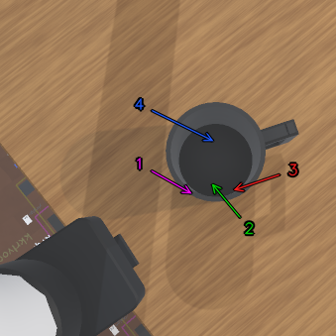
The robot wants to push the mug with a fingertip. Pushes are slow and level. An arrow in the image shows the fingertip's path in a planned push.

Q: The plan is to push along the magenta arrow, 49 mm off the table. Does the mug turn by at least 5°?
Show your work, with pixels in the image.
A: The push goes from (151, 170) to (190, 192).
In the image, it goes mostly right.
The center of mass is at (223, 154).
The push's line passes below the center of mass.
Pushing right, below the center of mass, turns it counterclockwise.
Answer: Yes.
